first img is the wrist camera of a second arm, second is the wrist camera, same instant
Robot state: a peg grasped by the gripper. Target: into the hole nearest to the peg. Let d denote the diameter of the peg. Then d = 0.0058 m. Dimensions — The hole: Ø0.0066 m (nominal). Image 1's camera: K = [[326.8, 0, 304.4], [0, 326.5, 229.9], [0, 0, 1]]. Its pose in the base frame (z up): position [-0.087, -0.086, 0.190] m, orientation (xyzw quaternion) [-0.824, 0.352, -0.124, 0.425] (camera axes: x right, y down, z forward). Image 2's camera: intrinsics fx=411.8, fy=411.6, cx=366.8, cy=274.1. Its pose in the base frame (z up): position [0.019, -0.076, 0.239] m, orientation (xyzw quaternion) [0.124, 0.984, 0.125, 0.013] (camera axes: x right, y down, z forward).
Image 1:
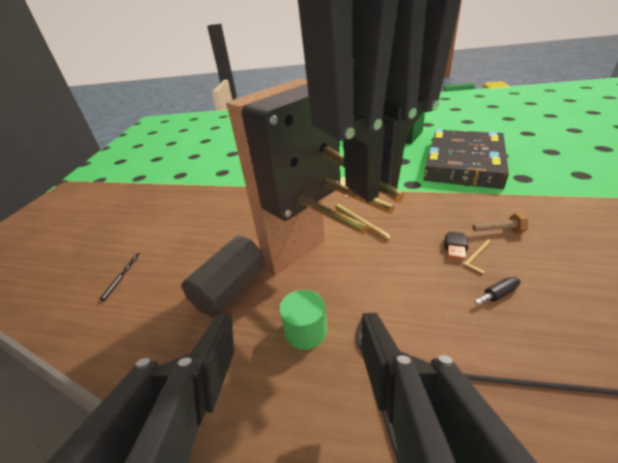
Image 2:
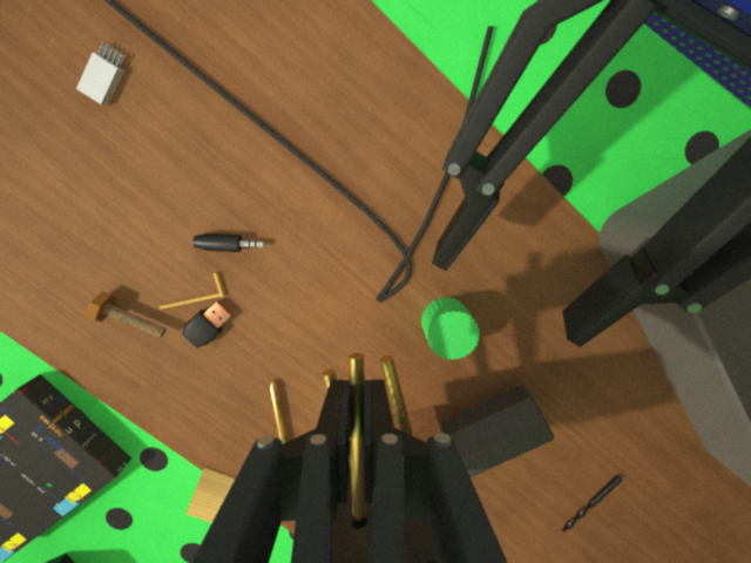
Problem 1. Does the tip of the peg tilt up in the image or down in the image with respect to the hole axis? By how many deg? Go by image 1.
Up, 9°
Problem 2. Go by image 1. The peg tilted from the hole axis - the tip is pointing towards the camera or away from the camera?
Away
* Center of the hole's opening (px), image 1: (323, 147)
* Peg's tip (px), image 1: (323, 149)
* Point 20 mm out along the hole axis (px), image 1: (346, 155)
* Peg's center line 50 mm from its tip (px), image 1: (372, 180)
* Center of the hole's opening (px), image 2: (359, 521)
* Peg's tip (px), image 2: (359, 518)
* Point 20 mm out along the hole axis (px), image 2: (346, 481)
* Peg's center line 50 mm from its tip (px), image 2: (357, 407)
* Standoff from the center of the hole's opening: 0.4 mm
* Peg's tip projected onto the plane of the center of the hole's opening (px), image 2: (359, 519)
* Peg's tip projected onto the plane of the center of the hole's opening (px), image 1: (323, 149)
